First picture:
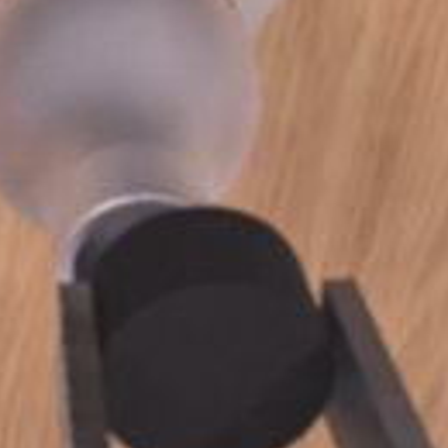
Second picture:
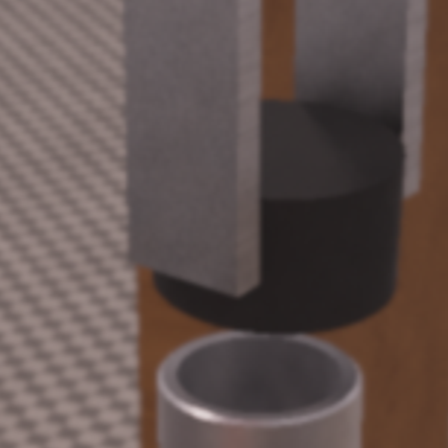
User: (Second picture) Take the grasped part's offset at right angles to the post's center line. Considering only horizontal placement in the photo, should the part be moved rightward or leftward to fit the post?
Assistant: It should be moved leftward.
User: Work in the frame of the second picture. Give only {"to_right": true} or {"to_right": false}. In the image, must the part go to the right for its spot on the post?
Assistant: {"to_right": false}
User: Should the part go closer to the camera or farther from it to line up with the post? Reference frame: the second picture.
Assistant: Closer
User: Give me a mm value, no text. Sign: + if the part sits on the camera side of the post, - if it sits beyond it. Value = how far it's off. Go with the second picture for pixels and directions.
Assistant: -5
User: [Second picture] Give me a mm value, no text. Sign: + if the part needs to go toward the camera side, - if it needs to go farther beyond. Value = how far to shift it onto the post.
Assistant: 5
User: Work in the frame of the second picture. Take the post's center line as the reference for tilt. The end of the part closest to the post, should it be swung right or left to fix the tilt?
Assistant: It should be swung right.
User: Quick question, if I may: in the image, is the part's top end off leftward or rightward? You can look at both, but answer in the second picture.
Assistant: It is off 2° rightward.
